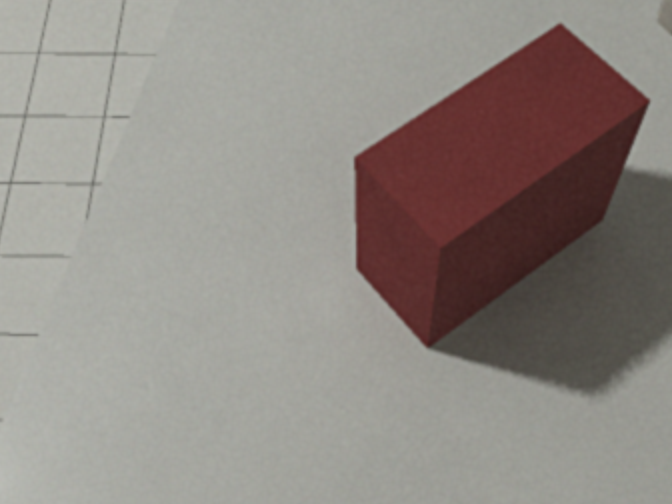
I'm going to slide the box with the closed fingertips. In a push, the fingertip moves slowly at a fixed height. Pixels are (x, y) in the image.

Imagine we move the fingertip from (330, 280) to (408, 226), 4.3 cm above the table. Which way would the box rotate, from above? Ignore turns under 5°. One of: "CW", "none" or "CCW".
none
